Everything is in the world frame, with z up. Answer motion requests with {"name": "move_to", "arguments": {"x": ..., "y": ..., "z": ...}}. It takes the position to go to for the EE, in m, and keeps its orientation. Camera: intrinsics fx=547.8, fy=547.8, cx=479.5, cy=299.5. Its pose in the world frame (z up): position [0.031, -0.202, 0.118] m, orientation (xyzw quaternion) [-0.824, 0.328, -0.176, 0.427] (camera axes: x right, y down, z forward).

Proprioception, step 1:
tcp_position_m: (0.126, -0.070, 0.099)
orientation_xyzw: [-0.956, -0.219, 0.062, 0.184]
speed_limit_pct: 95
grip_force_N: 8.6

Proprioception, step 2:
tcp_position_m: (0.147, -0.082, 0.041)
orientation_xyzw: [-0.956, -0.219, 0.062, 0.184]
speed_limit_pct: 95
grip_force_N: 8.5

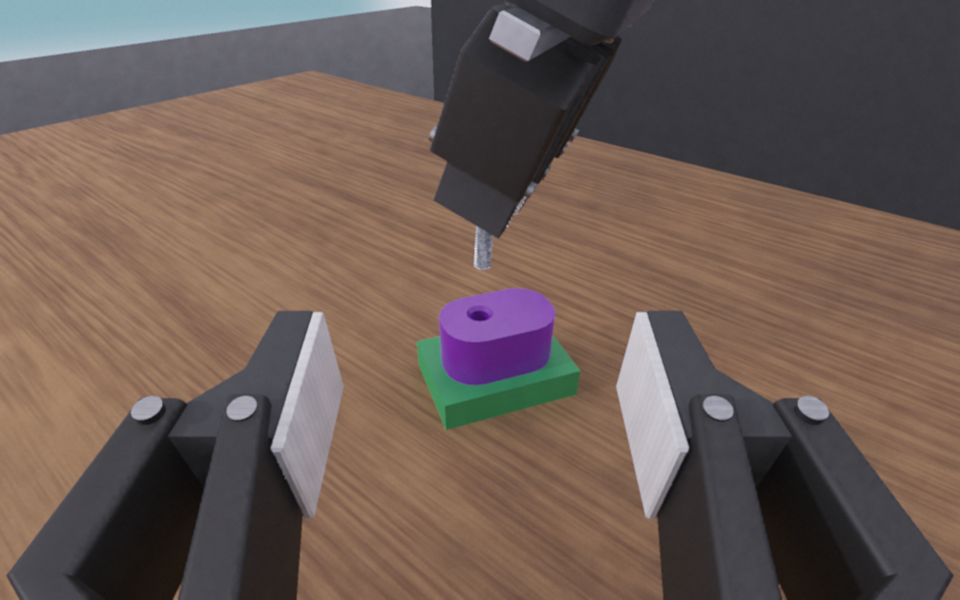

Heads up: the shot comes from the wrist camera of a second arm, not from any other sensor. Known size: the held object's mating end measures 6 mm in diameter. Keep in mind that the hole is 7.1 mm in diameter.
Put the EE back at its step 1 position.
{"name": "move_to", "arguments": {"x": 0.126, "y": -0.070, "z": 0.099}}
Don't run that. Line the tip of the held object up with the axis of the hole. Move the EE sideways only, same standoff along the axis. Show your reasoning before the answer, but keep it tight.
Now at (0.147, -0.082, 0.041)
Move by (-0.002, -0.001, 0.000)
x: 0.147 - 0.002 = 0.145
y: -0.082 - 0.001 = -0.083
z: 0.041 + 0.000 = 0.041
Answer: {"name": "move_to", "arguments": {"x": 0.145, "y": -0.083, "z": 0.041}}
